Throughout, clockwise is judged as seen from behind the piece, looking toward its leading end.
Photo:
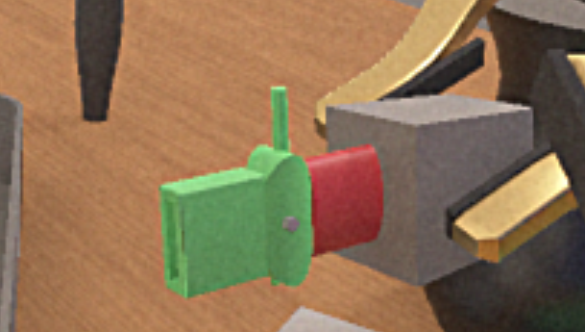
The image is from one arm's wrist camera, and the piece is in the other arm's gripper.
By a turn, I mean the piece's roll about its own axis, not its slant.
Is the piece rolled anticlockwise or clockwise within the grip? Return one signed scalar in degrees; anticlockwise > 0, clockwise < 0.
-22
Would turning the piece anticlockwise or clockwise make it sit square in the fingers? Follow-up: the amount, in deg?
anticlockwise, 22°
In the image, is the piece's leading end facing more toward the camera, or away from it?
toward
